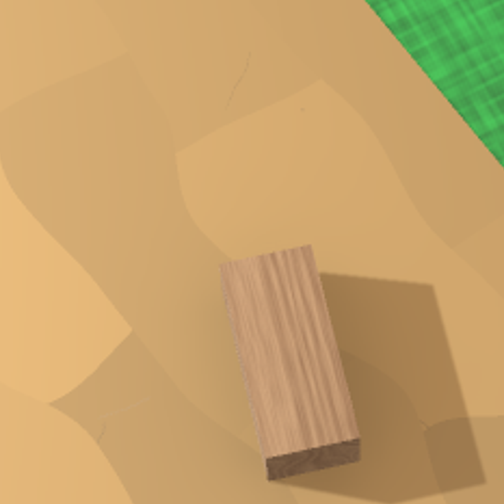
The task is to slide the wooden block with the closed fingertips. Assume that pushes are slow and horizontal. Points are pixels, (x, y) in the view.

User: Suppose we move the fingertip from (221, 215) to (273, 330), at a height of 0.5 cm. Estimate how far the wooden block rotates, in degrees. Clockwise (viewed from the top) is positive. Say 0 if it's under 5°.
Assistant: 0

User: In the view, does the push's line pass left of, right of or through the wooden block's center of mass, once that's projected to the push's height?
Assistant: Through it

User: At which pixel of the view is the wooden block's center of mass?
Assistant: (289, 362)
